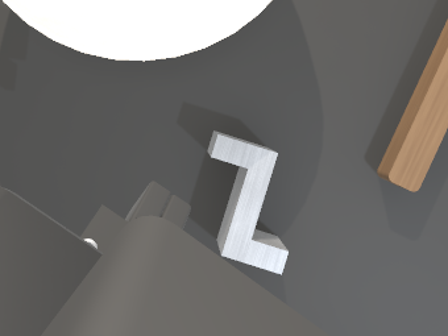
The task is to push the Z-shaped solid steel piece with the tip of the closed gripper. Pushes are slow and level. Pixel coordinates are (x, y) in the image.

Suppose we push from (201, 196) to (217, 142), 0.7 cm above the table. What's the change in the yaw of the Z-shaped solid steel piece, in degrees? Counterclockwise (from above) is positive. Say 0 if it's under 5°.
-17

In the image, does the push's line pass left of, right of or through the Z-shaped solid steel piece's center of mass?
Left of it

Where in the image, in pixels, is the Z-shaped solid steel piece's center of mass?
(245, 198)
